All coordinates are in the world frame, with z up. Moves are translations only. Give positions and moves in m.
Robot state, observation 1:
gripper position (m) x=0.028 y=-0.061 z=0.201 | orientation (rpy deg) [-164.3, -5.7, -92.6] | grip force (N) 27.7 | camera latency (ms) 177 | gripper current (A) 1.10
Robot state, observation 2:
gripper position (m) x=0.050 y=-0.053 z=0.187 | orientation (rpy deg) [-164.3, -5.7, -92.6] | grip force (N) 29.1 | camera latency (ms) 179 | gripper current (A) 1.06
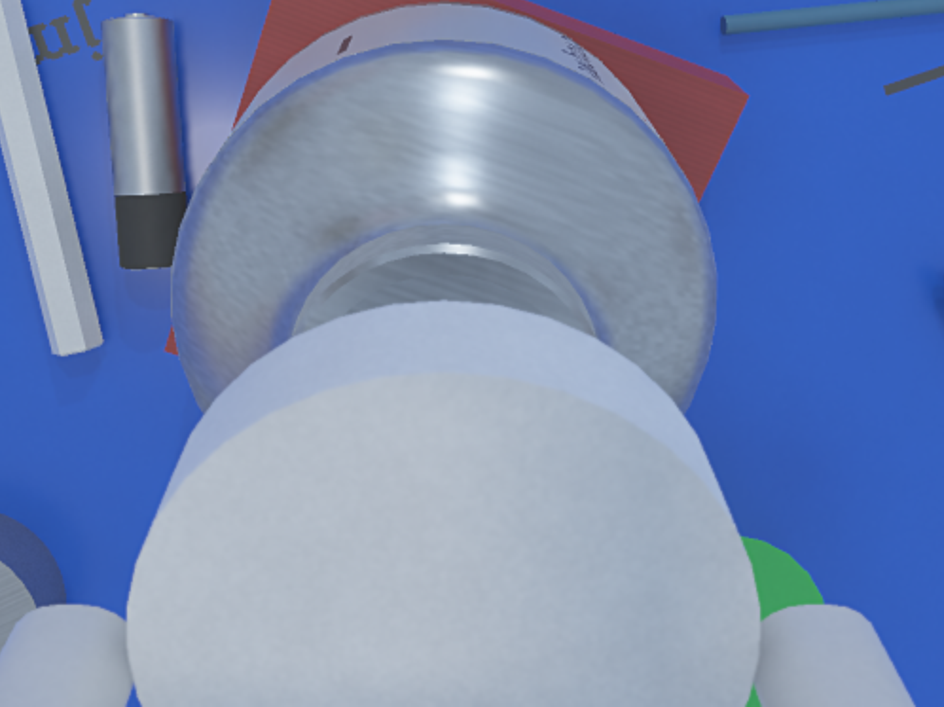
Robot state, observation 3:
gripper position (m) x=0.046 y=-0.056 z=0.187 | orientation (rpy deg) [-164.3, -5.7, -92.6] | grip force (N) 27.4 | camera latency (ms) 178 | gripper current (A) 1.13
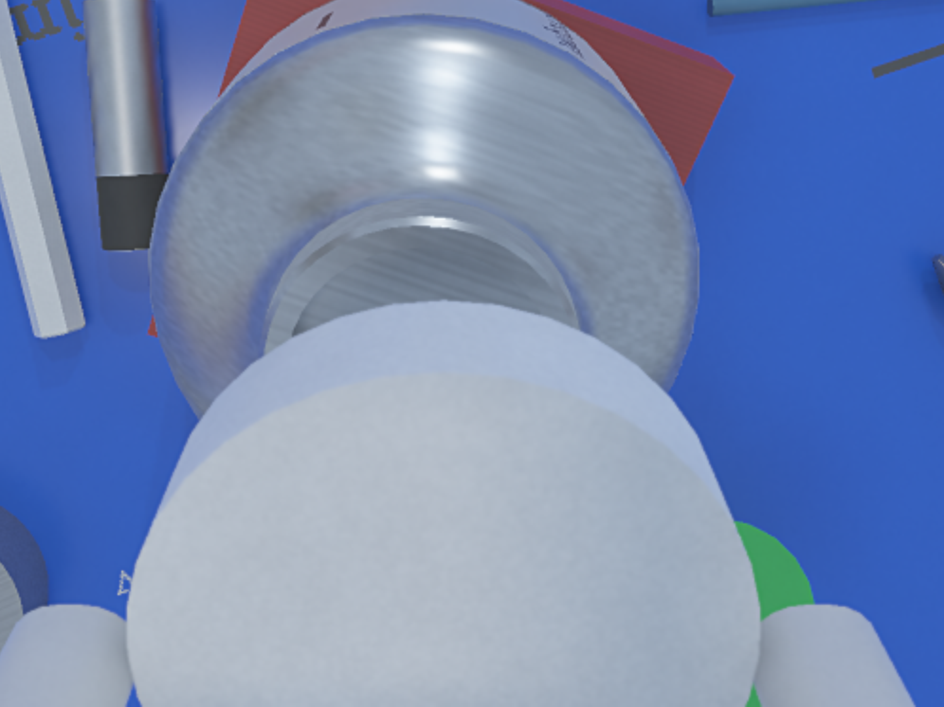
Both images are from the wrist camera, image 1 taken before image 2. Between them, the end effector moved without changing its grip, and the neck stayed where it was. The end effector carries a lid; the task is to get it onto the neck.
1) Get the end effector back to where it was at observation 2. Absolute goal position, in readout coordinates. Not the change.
x=0.050 y=-0.053 z=0.187
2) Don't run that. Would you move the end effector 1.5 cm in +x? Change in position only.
x=0.015 y=0.000 z=0.000
